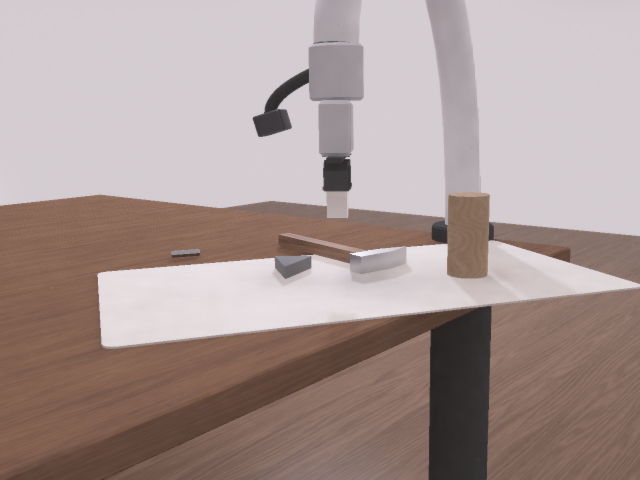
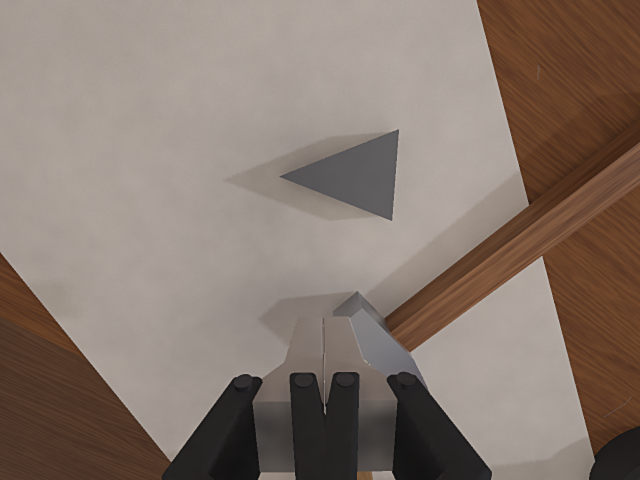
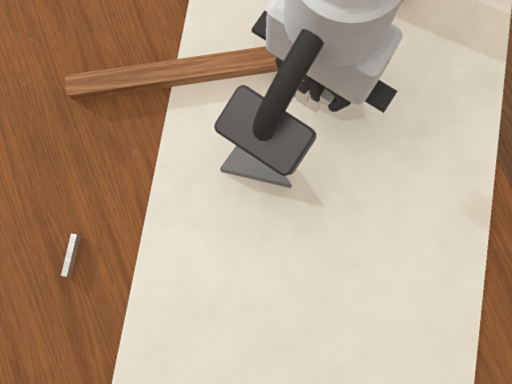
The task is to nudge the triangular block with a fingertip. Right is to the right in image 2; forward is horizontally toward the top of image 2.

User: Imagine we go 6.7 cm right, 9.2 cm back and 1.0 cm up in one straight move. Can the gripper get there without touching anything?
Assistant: Yes
